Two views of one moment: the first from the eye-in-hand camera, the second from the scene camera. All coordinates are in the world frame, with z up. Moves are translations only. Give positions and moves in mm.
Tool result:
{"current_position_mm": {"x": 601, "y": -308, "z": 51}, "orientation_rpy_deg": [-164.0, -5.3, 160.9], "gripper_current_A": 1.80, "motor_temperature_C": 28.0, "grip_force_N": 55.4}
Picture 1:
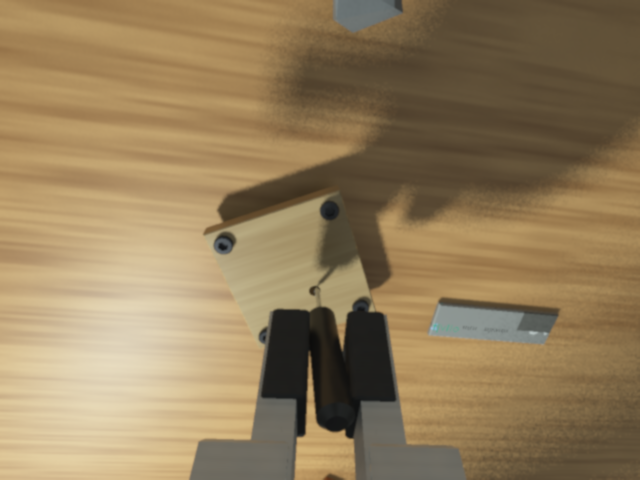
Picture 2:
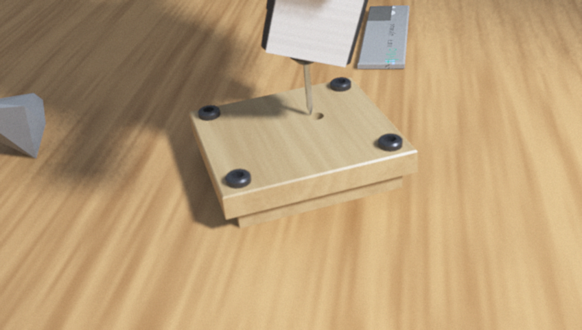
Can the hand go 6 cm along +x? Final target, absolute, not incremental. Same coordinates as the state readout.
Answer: {"x": 661, "y": -308, "z": 51}
